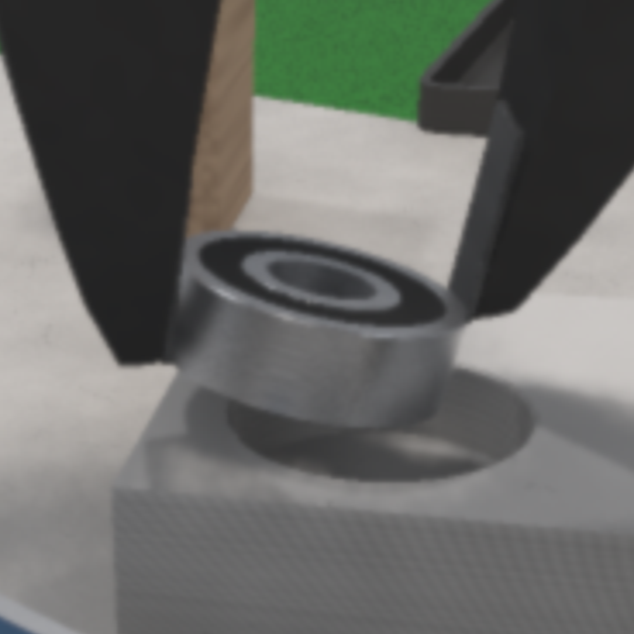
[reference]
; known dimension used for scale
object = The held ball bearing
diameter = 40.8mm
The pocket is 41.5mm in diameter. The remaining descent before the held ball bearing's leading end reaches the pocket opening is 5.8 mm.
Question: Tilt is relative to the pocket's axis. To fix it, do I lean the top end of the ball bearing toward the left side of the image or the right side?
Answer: Left side
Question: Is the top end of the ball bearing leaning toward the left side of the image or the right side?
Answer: Right side
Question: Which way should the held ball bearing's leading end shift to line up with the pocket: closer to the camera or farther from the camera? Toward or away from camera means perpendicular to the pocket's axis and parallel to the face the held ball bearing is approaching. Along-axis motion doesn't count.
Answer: closer
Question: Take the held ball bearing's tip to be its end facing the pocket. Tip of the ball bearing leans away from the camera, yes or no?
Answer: No
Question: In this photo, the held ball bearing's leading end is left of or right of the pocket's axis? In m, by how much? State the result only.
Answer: 0.0114 m left
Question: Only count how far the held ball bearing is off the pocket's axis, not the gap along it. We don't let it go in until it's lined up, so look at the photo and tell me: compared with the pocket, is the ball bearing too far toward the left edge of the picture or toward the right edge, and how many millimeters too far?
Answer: Toward the left edge, 11.4 mm
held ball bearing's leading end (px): (298, 366)
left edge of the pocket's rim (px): (231, 410)
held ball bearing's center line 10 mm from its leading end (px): (316, 299)
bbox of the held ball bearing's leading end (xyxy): [156, 312, 442, 427]
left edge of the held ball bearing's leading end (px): (156, 334)
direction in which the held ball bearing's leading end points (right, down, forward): [-0.17, 0.88, 0.43]
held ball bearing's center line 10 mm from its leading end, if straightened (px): (299, 300)
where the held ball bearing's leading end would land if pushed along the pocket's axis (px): (297, 404)
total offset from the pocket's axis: 0.0117 m
